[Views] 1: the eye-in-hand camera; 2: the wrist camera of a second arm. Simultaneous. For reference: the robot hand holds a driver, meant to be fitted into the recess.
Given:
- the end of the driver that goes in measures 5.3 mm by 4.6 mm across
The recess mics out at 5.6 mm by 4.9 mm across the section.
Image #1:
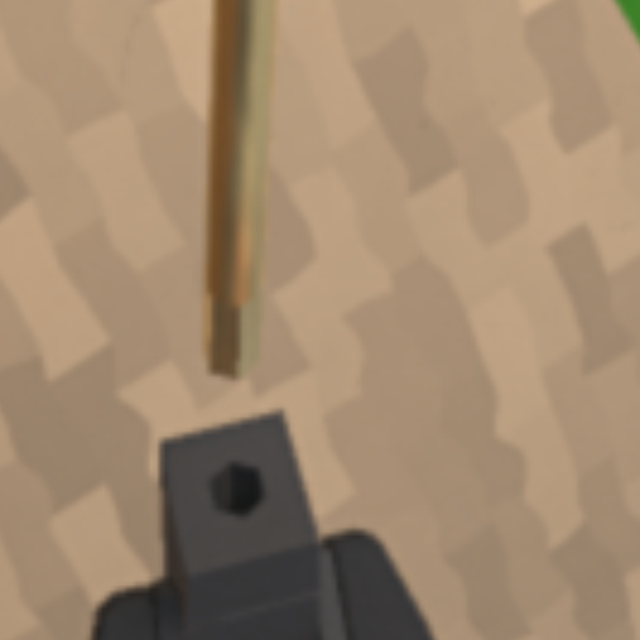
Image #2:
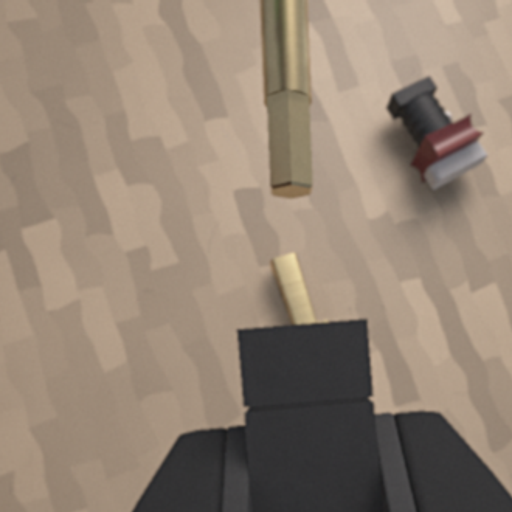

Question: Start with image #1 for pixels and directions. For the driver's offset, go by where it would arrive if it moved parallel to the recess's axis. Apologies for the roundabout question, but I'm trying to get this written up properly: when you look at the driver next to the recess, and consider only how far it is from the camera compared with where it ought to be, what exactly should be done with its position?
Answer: Move it closer to the camera

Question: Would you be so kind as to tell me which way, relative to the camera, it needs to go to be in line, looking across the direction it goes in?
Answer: Toward the camera

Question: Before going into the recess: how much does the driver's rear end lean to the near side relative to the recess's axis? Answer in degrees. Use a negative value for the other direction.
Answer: -1

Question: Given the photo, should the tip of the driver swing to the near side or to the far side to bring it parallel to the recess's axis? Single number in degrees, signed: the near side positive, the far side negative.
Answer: -1
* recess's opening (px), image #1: [237, 489]
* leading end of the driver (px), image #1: [230, 357]
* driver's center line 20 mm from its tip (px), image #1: [236, 196]
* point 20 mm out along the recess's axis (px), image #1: [235, 345]
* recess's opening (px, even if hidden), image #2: [302, 328]
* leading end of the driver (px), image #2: [291, 192]
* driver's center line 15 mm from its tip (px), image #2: [285, 57]
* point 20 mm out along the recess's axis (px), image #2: [286, 140]
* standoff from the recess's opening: 15.2 mm
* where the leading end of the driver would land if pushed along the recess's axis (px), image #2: [303, 329]
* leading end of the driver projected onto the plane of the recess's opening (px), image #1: [231, 464]
